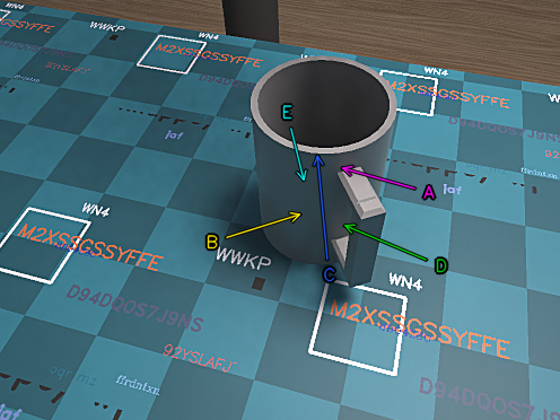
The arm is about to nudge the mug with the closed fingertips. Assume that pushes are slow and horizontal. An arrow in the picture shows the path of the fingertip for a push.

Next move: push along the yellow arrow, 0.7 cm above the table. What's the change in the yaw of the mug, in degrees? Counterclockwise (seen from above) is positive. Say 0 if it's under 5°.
-18
